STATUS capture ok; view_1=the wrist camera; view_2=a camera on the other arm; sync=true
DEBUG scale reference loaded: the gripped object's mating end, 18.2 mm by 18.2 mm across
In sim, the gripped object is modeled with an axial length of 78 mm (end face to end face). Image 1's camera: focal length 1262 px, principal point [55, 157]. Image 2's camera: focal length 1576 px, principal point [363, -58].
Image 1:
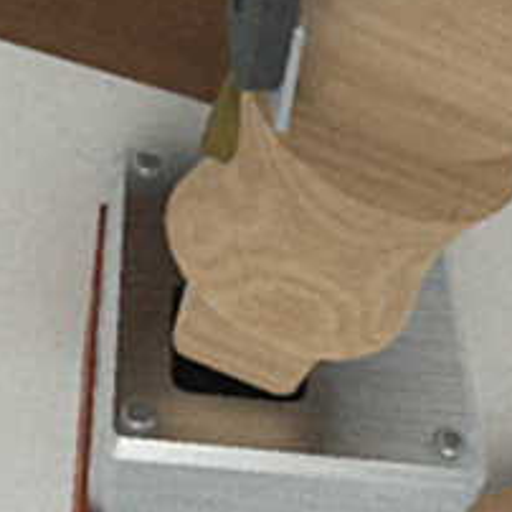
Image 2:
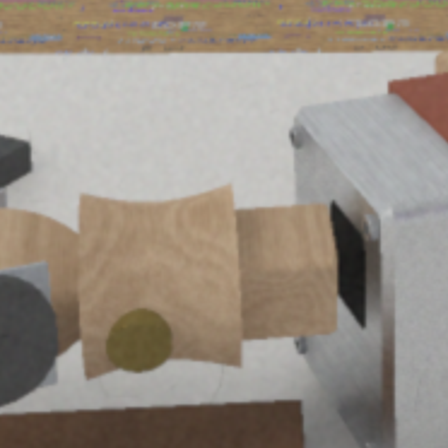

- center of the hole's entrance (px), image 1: [238, 340]
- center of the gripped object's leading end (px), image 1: [240, 326]
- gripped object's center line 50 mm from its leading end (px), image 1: [405, 82]
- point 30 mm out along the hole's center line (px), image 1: [274, 203]
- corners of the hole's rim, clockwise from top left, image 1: [171, 280], [301, 292], [309, 404], [170, 392]
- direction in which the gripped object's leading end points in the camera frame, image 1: [-0.27, 0.65, 0.71]
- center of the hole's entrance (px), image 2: [347, 263]
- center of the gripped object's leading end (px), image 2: [331, 267]
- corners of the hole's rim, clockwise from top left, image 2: [330, 195], [365, 239], [366, 335], [331, 286]
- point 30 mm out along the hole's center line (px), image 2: [191, 292]
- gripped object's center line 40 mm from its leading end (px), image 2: [113, 283]
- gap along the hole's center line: 0.0032 m
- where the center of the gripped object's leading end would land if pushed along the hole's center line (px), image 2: [348, 264]
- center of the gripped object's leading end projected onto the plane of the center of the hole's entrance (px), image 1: [237, 339]

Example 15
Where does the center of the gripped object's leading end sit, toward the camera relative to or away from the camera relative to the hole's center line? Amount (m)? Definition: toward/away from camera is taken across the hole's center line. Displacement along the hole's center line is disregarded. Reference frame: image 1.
away, 0.0001 m

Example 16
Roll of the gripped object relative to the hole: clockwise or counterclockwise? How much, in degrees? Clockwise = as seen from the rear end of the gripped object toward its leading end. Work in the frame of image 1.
clockwise, 12°

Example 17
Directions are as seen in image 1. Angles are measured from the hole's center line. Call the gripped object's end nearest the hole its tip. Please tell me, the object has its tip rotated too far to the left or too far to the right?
Too far to the left.

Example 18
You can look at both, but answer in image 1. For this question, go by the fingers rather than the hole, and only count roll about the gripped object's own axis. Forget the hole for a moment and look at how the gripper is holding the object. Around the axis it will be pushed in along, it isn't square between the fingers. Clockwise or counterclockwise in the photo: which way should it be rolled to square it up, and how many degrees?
counterclockwise, 16 degrees

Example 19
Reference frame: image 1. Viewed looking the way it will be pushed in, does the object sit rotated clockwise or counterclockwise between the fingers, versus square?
clockwise
